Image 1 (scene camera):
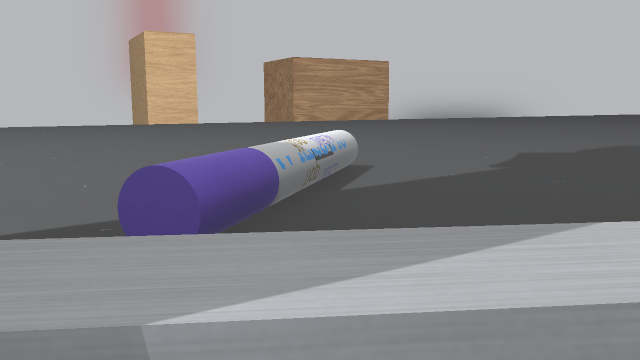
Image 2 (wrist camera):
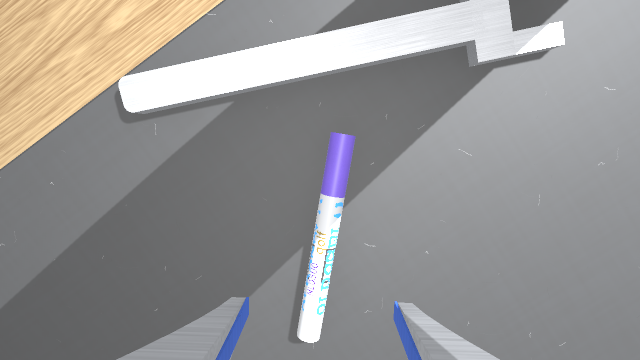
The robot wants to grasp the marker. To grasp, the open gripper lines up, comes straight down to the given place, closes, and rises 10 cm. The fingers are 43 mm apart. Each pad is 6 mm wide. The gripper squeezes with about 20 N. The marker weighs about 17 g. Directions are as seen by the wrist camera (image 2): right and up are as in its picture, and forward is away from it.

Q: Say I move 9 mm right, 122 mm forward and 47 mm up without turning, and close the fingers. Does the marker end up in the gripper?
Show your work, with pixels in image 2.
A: Open fingertips: [301, 164] and [367, 166]
Their height above the table: 8 mm
Way in: clear.
The fingers overlap it by 8 mm from their tips.
Width at the pads: 16 mm
Once gripped, the pads press on it about 10° from head-on.
Weight: about 17 g
Center of mass: [325, 238], 49 mm horizontally from the middle of where it's gripped
The pads can hold that.
Answer: Yes.

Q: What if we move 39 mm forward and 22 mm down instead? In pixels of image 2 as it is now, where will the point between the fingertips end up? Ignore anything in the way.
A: [320, 325]

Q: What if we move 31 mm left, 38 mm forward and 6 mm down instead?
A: [243, 289]

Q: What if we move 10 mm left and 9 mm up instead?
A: [288, 278]

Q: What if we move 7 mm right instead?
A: [343, 307]
